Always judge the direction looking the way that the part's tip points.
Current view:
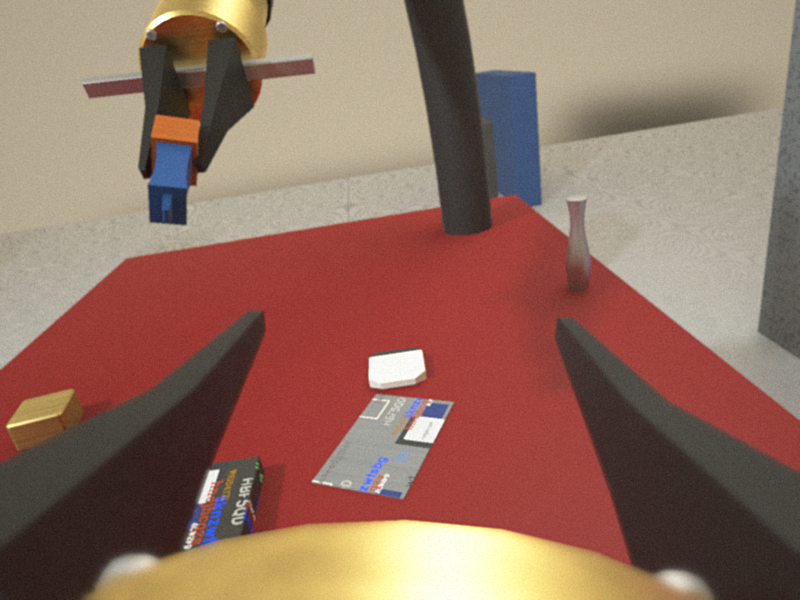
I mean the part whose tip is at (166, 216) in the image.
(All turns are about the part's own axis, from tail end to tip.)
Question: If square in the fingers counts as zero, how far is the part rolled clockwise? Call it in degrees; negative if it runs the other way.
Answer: -19
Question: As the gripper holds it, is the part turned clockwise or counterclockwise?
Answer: counterclockwise
